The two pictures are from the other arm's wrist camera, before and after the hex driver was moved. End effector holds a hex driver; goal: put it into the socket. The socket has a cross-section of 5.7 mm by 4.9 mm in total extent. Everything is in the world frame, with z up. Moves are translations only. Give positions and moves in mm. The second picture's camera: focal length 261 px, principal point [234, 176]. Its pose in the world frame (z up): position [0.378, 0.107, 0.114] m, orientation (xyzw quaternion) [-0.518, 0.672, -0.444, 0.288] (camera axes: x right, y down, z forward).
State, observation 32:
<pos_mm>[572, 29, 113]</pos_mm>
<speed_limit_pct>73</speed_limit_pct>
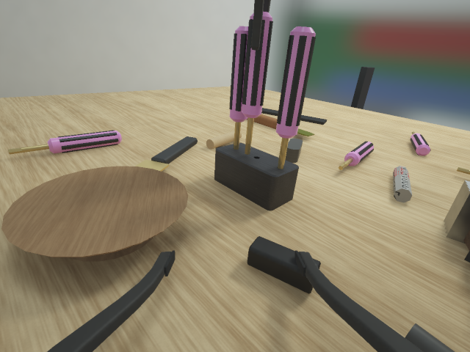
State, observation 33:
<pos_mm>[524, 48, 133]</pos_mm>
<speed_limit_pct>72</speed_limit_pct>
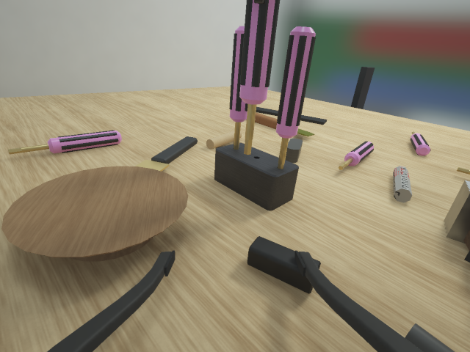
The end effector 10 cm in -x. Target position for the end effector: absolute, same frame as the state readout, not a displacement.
[424, 48, 133]
